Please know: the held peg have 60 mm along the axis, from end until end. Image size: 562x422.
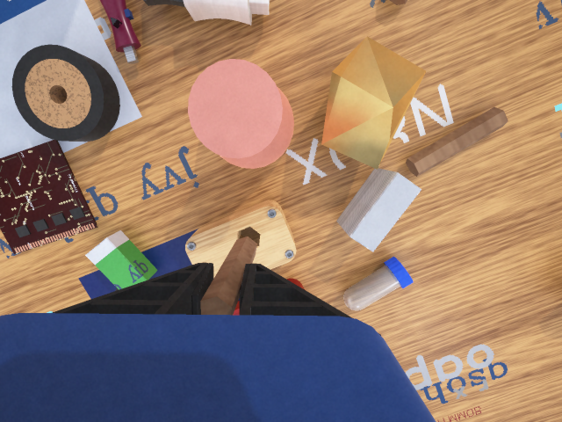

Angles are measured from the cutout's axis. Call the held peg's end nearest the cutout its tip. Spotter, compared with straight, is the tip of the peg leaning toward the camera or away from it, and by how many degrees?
Toward the camera, 6°
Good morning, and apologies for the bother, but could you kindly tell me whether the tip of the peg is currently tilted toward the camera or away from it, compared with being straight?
Toward
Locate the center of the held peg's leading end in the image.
[246, 247]
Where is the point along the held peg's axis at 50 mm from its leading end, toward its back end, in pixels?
[222, 296]
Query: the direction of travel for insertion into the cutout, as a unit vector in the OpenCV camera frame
[0.00, -0.22, 0.98]
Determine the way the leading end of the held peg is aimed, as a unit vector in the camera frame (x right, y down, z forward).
[0.10, -0.29, 0.95]
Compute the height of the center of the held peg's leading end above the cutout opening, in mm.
15.7 mm
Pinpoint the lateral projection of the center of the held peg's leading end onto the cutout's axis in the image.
[246, 247]
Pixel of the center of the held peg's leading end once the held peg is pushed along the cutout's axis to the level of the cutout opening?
[248, 238]
